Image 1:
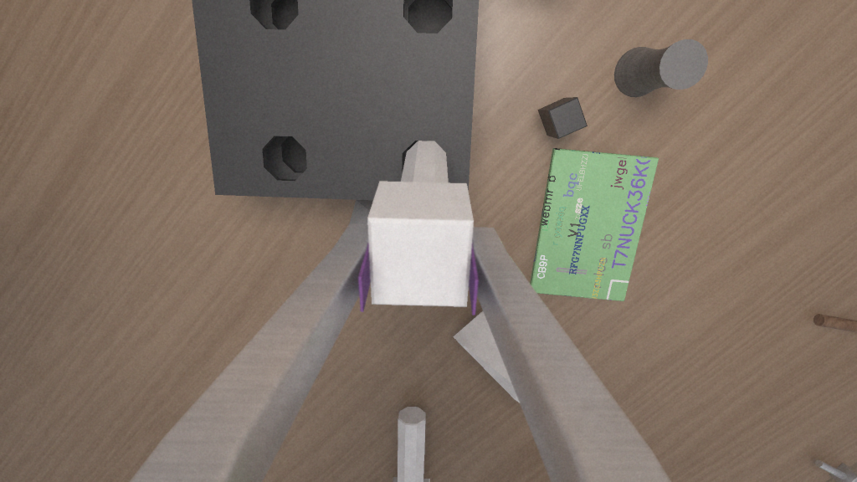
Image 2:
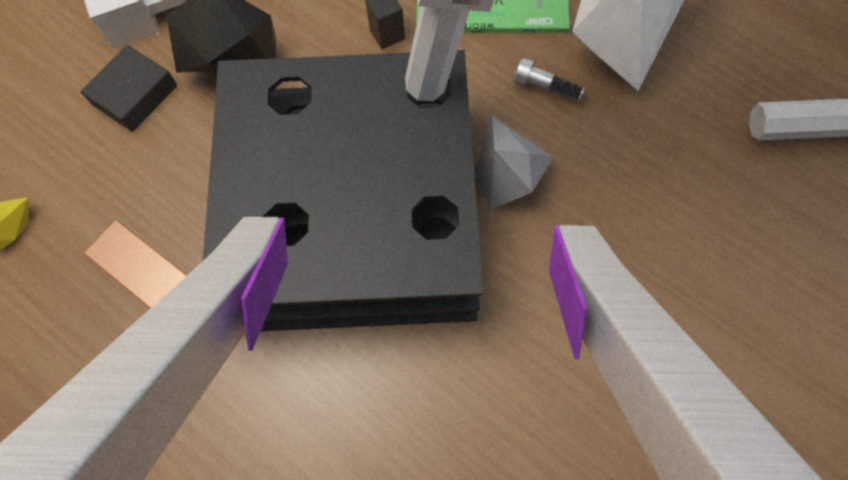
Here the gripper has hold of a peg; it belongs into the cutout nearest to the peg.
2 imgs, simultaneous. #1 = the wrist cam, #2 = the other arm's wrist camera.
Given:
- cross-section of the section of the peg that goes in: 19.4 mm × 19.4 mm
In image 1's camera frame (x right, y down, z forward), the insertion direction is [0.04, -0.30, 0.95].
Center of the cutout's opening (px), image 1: [424, 163]
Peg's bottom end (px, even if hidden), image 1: [426, 159]
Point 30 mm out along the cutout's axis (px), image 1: [421, 172]
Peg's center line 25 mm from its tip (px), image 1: [425, 176]
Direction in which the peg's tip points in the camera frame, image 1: [0.01, -0.47, 0.88]
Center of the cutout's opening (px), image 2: [428, 89]
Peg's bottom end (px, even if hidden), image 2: [424, 85]
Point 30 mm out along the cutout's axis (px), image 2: [427, 52]
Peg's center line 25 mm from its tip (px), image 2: [432, 54]
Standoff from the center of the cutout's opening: 2 mm
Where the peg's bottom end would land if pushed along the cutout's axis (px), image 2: [424, 87]
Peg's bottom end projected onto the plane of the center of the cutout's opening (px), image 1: [426, 159]
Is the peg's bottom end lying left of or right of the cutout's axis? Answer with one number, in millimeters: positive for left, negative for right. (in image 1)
-1
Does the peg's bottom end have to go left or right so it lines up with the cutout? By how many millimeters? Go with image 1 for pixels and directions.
1 mm left
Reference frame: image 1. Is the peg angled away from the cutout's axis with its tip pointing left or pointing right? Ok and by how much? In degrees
1° left
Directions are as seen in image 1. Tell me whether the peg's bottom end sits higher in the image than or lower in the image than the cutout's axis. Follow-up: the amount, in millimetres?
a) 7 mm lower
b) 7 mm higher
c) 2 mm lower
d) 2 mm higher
d
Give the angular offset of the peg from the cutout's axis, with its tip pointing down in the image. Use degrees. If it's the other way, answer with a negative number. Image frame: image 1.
-11
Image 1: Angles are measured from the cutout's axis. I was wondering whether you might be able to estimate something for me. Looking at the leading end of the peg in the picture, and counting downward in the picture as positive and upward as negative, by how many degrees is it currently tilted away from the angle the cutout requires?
-11°
